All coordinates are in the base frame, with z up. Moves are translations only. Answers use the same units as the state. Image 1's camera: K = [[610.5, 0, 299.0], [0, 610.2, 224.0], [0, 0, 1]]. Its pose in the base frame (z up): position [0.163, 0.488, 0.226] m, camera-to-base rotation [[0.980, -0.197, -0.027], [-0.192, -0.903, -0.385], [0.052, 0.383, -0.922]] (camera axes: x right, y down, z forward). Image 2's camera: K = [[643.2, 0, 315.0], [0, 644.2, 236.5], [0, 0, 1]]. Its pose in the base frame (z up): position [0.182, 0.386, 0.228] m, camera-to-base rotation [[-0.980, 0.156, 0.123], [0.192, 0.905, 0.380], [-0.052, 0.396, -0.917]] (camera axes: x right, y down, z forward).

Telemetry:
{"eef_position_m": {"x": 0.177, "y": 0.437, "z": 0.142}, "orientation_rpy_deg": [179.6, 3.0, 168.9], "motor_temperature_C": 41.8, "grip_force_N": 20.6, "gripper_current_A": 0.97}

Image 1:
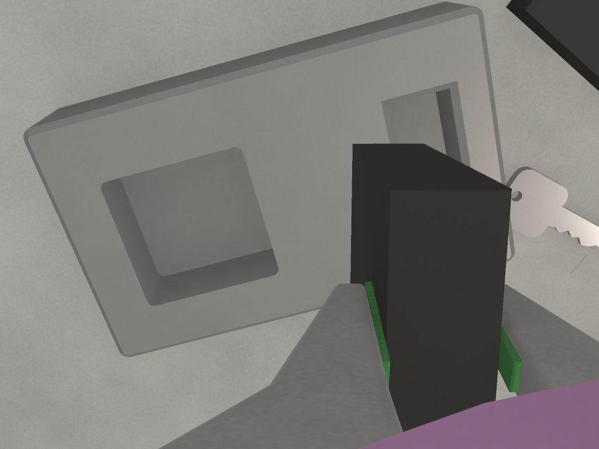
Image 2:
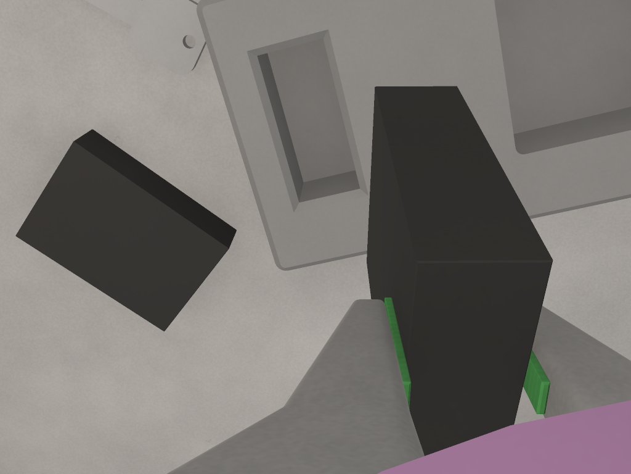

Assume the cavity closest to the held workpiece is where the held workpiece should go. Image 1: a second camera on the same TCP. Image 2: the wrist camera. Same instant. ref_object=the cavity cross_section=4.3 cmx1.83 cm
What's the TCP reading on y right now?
0.437
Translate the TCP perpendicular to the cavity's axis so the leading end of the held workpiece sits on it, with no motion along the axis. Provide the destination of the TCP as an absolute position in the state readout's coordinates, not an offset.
{"x": 0.200, "y": 0.433, "z": 0.142}
